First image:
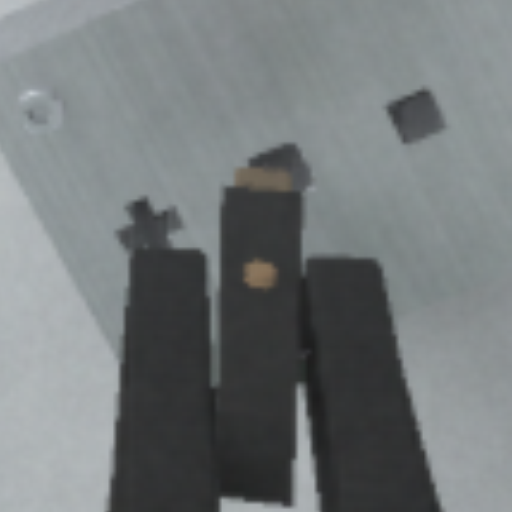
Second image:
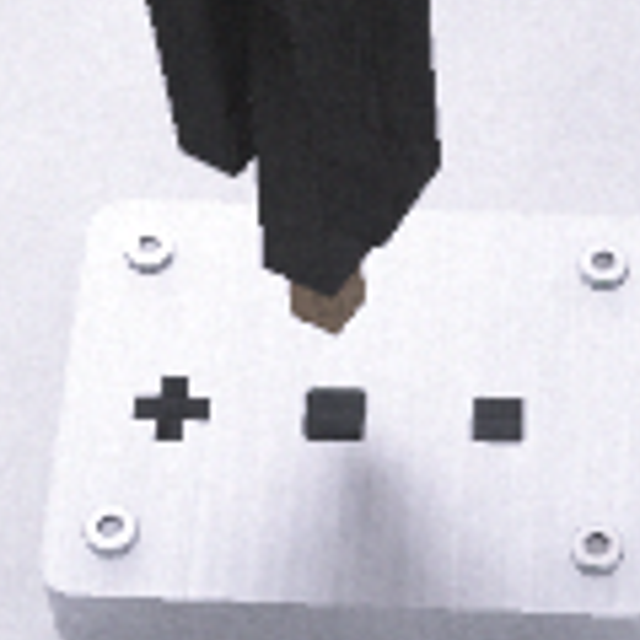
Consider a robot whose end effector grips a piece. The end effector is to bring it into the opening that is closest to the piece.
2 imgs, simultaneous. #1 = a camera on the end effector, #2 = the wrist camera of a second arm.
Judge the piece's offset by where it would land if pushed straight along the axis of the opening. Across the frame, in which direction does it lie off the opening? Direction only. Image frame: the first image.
left
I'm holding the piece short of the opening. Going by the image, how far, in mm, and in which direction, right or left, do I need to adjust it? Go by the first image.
2 mm, right
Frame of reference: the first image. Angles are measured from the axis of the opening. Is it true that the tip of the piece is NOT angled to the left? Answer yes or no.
yes
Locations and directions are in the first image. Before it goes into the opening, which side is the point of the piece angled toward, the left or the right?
It's angled toward the right.
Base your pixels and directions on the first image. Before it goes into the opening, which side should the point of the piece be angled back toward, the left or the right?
It should be angled back toward the left.
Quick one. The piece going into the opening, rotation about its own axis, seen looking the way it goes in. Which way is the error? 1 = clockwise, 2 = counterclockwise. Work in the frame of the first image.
1
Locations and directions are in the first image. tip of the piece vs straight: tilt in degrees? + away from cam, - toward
+5°
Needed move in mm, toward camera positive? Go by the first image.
-4 mm
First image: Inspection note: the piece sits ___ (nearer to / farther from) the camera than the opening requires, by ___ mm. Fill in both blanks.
Nearer to, 4 mm
